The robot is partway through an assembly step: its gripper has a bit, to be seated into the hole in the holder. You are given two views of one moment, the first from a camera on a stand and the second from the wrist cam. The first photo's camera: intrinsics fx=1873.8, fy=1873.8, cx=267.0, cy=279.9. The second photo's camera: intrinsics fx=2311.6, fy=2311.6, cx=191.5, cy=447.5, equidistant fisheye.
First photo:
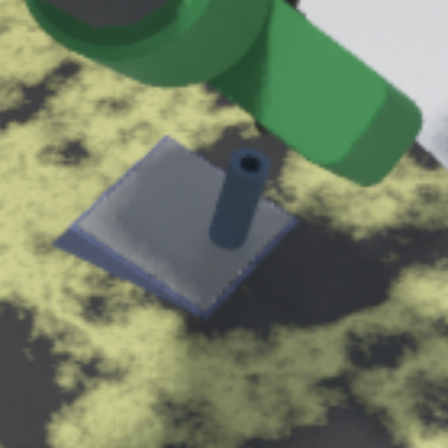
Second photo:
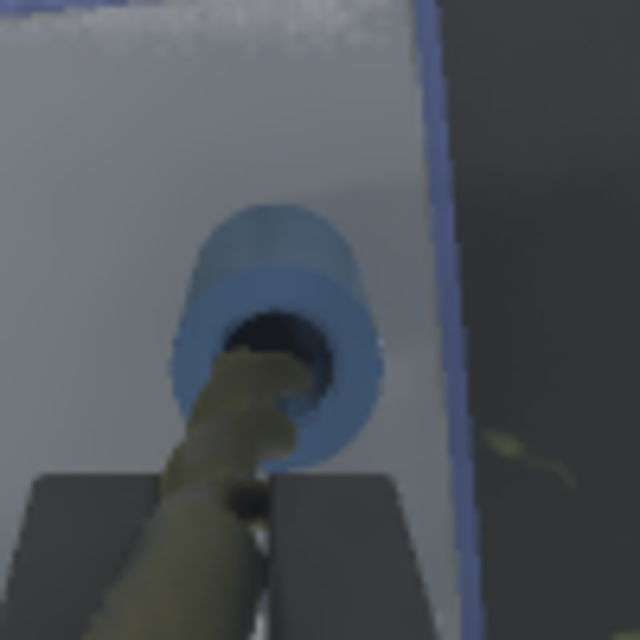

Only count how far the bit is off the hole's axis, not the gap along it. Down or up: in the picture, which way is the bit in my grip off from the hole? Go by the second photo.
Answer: up

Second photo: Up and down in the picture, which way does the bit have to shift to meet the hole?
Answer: Down

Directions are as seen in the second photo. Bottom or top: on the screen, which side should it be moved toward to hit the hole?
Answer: bottom

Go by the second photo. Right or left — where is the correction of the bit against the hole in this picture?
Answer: Right

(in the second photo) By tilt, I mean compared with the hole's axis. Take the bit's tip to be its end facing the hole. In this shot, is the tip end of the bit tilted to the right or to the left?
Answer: It's tilted to the right.
